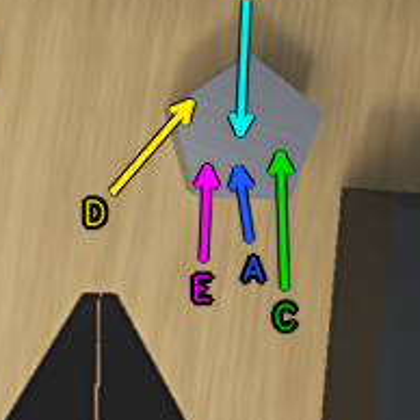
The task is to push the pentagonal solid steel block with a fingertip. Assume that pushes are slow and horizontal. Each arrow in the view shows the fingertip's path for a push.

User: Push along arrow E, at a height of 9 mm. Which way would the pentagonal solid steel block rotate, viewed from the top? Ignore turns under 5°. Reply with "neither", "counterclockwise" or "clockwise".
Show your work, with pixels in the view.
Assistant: The push goes from (203, 259) to (207, 167).
In the view, it goes mostly up.
The center of mass is at (237, 134).
The push's line passes left of the center of mass.
Pushing up, left of the center of mass, turns it clockwise.
Answer: clockwise
